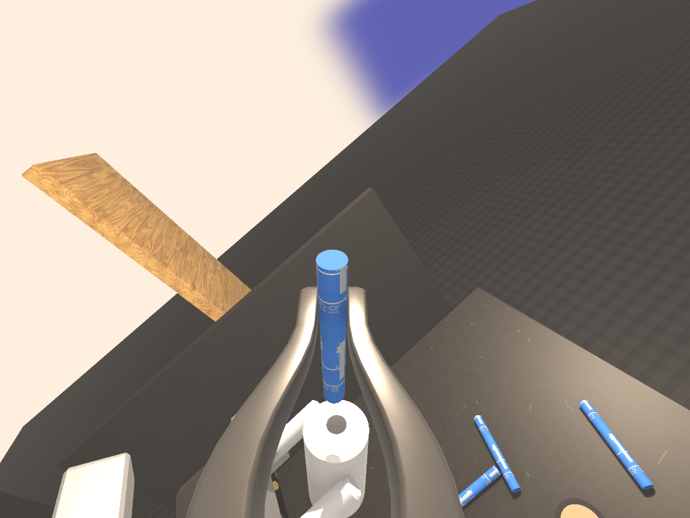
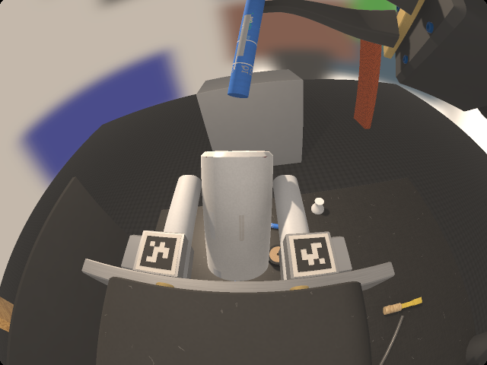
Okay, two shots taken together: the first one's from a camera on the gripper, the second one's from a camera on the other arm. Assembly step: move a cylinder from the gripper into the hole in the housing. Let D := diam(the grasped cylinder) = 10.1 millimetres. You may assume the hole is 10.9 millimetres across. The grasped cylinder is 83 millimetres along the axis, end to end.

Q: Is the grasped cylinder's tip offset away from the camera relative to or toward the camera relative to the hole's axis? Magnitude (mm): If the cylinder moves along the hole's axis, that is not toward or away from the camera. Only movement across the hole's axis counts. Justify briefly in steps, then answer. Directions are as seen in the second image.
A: The second image: tip at (237, 95), hole at (235, 151)
The first image: tip at (334, 393), hole at (336, 424)
Let g be the gap along the axis, d the offset away from the second image's camera, and s the offset to the right in the second image
s ≈ 1.1 mm
In the second image it looks 27.2 mm out along the axis: 1.0 g + 0.02 d = 27.2
In the first image it looks -1.0 mm across the axis (right is positive): 0.9 d + 0.43 s = -1.0
Solving: g = 27.2 mm, d = -1.6 mm
=> Toward, 1.6 mm
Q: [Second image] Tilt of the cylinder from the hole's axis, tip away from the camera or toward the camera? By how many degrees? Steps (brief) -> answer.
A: If it were straight, the cylinder would be seen about 106° from end-on
It's seen about 102° from end-on
Its tail end leans 106 - 102 = 4° toward the camera, so its tip points away from the camera
=> Away, 4°
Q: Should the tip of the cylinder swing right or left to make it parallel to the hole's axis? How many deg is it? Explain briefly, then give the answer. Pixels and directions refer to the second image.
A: Tip at (237, 95)
50 mm back along its center line: (253, 14)
If it were straight, that would be at (238, 16)
The difference has a component of 14.2 px right
At about 1.86 px/mm, that's 14.2 / 1.86 = 7.6 mm
Its tail end leans asin(7.6 / 50) = 9° that way, so its tip points left
=> Right, 9°
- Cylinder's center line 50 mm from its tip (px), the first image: (333, 327)
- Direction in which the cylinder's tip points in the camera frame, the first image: [-0.01, 0.77, 0.64]
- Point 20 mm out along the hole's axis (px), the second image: (235, 110)
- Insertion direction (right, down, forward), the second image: [0.00, 0.98, 0.18]
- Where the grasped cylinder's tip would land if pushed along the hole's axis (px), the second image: (237, 151)
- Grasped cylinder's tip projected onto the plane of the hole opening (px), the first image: (334, 427)
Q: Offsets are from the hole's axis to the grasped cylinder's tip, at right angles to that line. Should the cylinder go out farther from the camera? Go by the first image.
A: Yes
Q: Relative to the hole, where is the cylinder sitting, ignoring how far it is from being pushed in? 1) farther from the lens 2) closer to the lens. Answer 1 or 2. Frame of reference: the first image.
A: 2
